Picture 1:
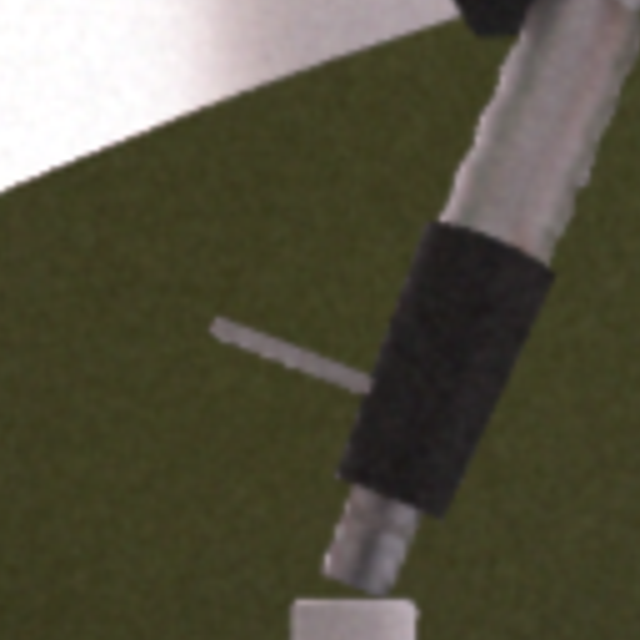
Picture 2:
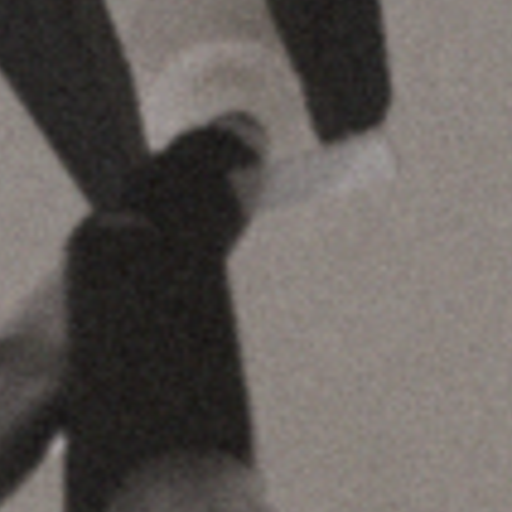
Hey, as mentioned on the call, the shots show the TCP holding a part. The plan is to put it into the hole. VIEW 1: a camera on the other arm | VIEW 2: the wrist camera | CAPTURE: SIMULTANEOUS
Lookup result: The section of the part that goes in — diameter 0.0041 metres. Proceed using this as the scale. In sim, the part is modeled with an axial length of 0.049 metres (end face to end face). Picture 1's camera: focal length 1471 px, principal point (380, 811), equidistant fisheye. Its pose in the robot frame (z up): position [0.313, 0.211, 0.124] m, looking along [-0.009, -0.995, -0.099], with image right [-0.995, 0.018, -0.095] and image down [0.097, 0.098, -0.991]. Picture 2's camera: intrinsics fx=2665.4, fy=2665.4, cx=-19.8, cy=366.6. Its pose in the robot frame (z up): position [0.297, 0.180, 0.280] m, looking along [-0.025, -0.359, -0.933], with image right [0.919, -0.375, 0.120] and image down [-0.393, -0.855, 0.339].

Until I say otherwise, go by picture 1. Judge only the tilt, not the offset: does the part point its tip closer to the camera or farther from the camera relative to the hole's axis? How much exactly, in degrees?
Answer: Farther, 5 degrees
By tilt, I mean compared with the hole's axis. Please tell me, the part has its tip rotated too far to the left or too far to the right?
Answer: Too far to the left.
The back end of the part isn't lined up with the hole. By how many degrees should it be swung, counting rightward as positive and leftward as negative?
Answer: -21°
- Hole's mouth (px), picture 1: (354, 600)
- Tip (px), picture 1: (354, 584)
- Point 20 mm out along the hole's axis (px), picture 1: (362, 250)
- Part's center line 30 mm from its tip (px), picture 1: (553, 101)
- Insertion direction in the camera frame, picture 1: [-0.02, 0.99, 0.12]
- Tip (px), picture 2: (236, 149)
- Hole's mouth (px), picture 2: (234, 146)
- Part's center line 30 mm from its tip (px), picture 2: (72, 343)
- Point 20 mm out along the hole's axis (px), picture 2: (268, 253)
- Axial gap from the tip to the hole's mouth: 0.8 mm
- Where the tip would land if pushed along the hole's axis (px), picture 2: (234, 145)
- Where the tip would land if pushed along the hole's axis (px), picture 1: (354, 600)
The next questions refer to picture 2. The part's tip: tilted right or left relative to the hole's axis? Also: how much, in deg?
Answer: Right, 21 degrees
